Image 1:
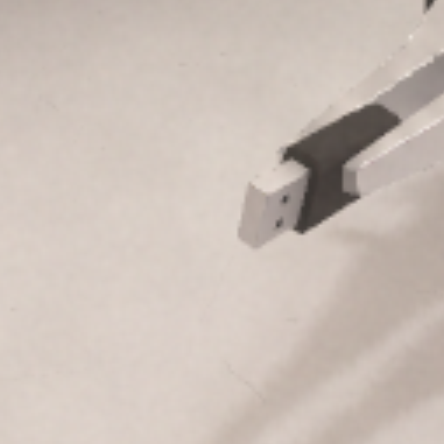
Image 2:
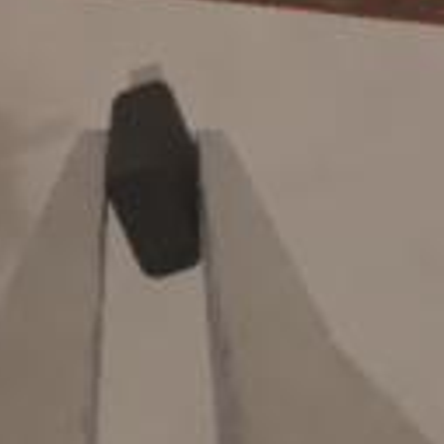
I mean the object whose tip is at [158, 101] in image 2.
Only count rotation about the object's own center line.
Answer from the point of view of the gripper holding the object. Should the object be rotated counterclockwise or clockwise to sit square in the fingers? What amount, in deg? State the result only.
Clockwise, 22 degrees
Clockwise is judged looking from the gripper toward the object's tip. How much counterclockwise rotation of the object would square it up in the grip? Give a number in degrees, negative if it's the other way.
-22
